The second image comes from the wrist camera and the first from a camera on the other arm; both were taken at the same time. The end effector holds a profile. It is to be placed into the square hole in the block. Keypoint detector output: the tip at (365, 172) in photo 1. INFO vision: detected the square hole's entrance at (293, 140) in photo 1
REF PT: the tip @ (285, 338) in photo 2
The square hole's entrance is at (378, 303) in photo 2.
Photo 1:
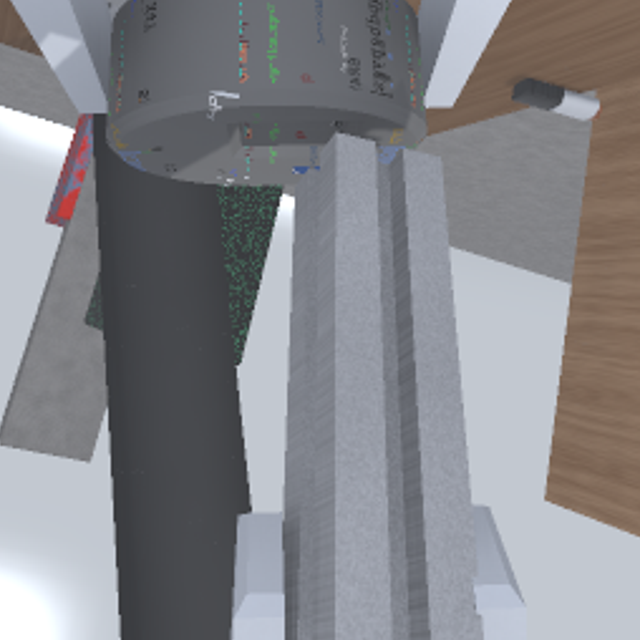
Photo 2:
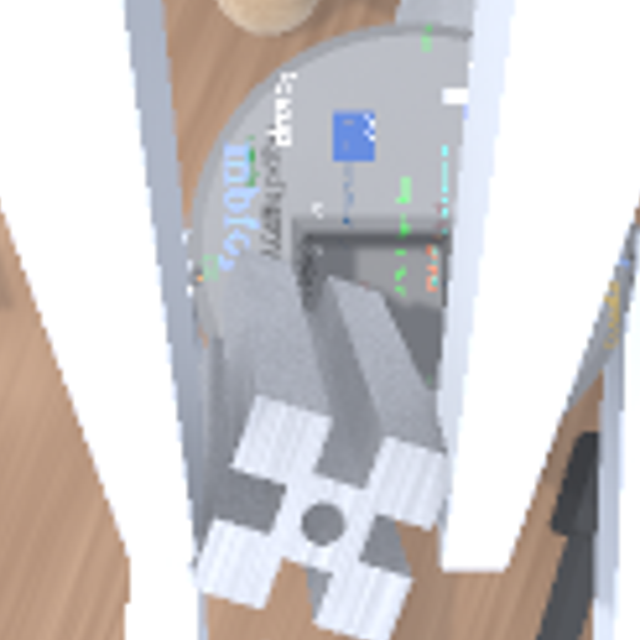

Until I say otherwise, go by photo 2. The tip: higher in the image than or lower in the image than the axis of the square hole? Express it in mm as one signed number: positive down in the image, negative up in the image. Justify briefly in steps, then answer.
Tip at (285, 338), square hole at (378, 303)
Gap along the axis ≈ 7.7 mm
Pushed straight in, it lands at (286, 342)
Its miss has a component of 38.4 px down in the image
Scale that way ≈ 7.17 px/mm
Offset = 38.4 / 7.17 = 5.4 mm
=> 5.4

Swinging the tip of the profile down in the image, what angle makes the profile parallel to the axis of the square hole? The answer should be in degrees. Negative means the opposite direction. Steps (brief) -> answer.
Tip at (285, 338)
50 mm back along its center line: (307, 448)
If it were straight, that would be at (276, 309)
The difference has a component of 137.8 px down in the image
At about 9.38 px/mm, that's 137.8 / 9.38 = 14.7 mm
Its tail end leans asin(14.7 / 50) = 17° that way, so its tip points up in the image
=> 17

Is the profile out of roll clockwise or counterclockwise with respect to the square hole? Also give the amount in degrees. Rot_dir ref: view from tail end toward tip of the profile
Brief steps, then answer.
Across its tip, its midline runs from (215, 316) to (355, 361)
Matched to the square hole, that would run from (211, 339) to (359, 338)
So it's rolled about 19° clockwise
=> clockwise, 19°

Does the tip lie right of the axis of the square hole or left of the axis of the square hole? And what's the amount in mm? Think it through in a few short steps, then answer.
Tip at (285, 338), square hole at (378, 303)
Gap along the axis ≈ 7.7 mm
Pushed straight in, it lands at (286, 342)
Its miss has a component of 91.5 px left
Scale that way ≈ 7.16 px/mm
Offset = 91.5 / 7.16 = 12.8 mm
=> left, 12.8 mm

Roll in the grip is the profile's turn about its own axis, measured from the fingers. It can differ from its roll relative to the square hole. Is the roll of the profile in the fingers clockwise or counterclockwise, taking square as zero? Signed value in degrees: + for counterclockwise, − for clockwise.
-19

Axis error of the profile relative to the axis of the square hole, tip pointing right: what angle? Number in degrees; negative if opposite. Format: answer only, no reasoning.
-4
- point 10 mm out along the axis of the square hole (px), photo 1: (294, 192)
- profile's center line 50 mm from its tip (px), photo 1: (372, 469)
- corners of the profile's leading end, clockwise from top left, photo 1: (335, 132), (441, 157), (391, 207), (294, 186)
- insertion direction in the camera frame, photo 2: [0.00, -0.03, 1.00]
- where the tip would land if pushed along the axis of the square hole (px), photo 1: (363, 131)

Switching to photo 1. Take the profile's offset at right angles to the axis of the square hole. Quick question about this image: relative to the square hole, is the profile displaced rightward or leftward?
It's displaced rightward.

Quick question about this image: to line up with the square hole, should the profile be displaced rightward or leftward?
It should be displaced leftward.
